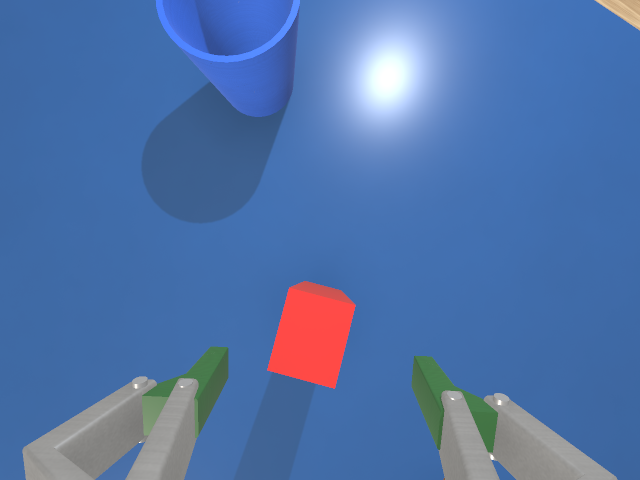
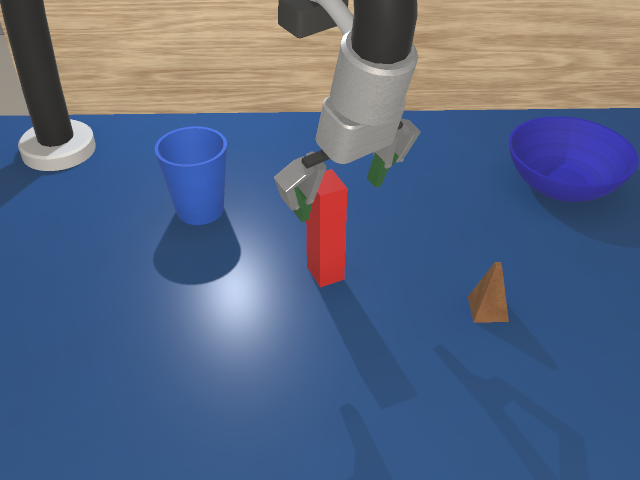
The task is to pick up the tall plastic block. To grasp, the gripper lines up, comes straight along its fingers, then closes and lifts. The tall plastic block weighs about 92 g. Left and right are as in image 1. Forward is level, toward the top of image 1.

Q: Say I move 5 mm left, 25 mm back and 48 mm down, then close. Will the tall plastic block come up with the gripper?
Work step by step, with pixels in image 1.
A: Open fingertips: (241, 387) and (381, 394)
Their height above the table: 57 mm
Way in: clear.
Between the pads: nothing. They close 14 mm to the side of it.
Answer: No
